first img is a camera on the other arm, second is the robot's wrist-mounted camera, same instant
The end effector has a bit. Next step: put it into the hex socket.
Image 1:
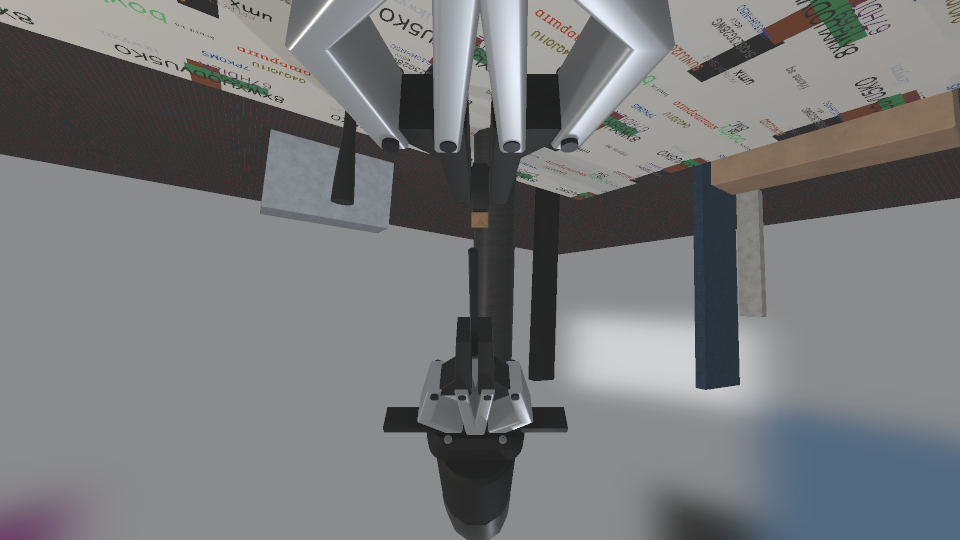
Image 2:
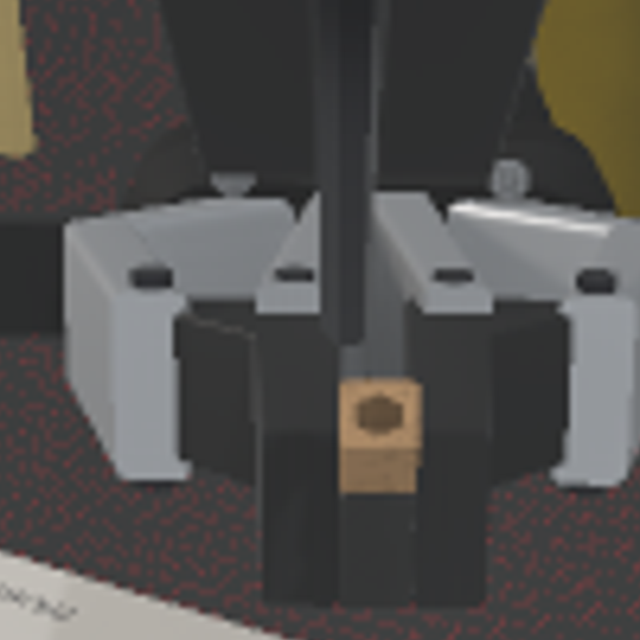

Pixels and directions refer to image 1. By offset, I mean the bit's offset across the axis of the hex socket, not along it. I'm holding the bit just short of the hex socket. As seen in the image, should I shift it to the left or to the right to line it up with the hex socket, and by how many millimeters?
To the right, 2.9 mm
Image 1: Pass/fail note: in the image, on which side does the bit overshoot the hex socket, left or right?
Left
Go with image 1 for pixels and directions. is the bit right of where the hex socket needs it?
no
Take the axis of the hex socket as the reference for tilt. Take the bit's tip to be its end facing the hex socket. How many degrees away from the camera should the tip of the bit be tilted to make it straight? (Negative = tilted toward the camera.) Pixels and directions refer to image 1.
21°
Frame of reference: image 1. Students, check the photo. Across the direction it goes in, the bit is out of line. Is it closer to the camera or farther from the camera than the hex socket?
Closer
